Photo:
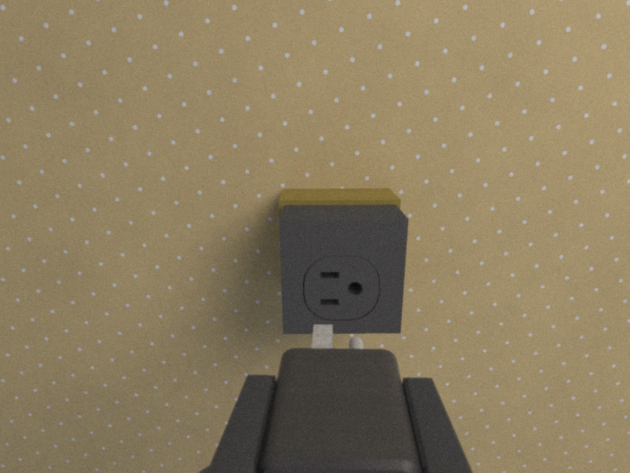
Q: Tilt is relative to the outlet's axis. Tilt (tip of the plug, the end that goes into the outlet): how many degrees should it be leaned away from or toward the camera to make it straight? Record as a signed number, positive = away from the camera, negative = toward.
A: 2°
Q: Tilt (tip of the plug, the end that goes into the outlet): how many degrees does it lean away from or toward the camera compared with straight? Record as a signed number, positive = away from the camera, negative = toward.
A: -2°
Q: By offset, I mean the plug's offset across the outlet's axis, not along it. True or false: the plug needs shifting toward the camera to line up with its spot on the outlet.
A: True
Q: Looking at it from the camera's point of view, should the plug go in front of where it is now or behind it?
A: front
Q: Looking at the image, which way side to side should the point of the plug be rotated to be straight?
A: Left
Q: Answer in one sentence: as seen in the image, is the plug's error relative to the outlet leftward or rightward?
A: Its error is leftward.
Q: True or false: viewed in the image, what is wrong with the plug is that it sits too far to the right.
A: False
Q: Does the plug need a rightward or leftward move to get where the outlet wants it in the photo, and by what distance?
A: Rightward, 3.7 mm
